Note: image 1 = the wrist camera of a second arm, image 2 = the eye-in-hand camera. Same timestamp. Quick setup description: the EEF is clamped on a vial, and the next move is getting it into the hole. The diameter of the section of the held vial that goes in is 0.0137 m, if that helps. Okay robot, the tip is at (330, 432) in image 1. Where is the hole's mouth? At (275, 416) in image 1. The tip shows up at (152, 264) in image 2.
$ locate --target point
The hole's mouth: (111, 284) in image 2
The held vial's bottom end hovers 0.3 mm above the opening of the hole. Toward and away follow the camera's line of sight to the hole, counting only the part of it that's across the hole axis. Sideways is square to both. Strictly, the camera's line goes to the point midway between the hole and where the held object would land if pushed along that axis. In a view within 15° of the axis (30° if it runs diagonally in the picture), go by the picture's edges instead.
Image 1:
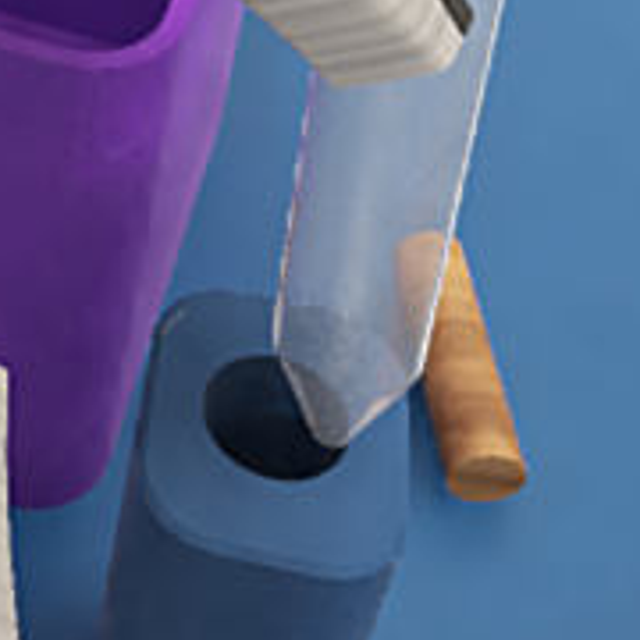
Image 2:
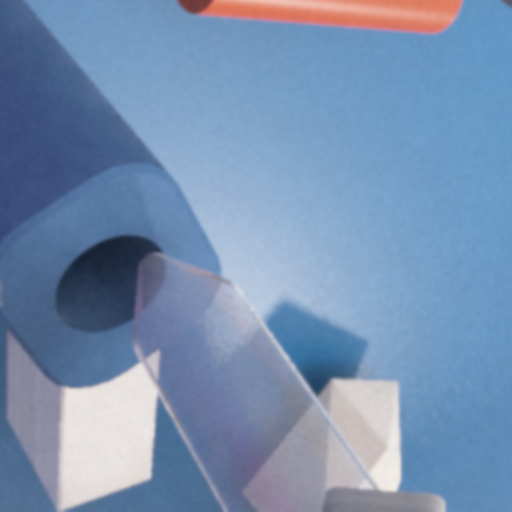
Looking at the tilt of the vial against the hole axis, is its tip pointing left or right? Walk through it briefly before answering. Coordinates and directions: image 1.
Tip at (330, 432)
30 mm back along its center line: (374, 198)
If it were straight, that would be at (395, 220)
The difference has a component of 25.8 px left
At about 12.18 px/mm, that's 25.8 / 12.18 = 2.1 mm
Its tail end leans asin(2.1 / 30) = 4° that way, so its tip points right
Final answer: Right

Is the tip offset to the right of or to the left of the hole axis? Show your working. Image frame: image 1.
Tip at (330, 432), hole at (275, 416)
Gap along the axis ≈ 0.3 mm
Pushed straight in, it lands at (330, 434)
Its miss has a component of 57.9 px right
Scale that way ≈ 10.87 px/mm
Offset = 57.9 / 10.87 = 5.3 mm
Final answer: Right

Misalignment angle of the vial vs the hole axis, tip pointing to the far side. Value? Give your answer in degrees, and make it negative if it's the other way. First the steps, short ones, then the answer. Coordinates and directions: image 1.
If it were straight, the vial would be seen about 38° from end-on
It's seen about 42° from end-on
Its tail end leans 42 - 38 = 4° to the far side, so its tip points to the near side
Final answer: -4
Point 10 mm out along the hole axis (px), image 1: (293, 350)
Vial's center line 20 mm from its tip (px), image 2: (216, 366)
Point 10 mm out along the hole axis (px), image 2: (147, 335)
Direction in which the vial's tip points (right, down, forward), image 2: [-0.48, -0.48, 0.73]
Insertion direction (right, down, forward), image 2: [-0.55, -0.50, 0.67]
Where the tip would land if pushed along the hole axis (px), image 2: (151, 262)
